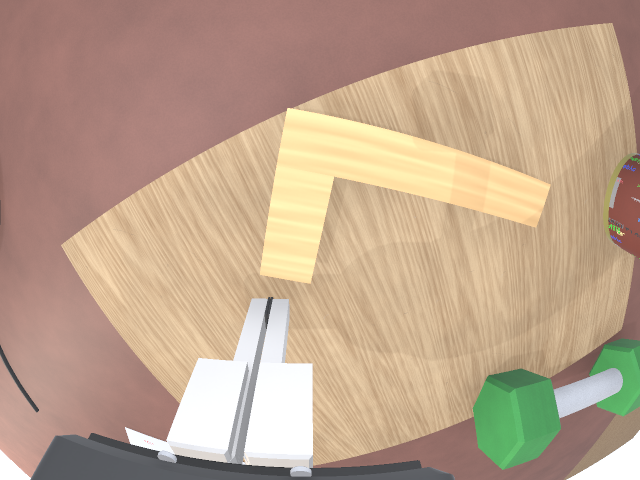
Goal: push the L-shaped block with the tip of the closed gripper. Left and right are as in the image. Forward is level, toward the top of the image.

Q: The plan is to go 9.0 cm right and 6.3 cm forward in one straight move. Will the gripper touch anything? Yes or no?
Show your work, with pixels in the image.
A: Path of the gripper's tip: [271, 305] to [469, 177]
Height above the table: 0.9 cm to 0.9 cm
After 2.5 cm, a finger hits the L-shaped block at [310, 270].
Answer: Yes
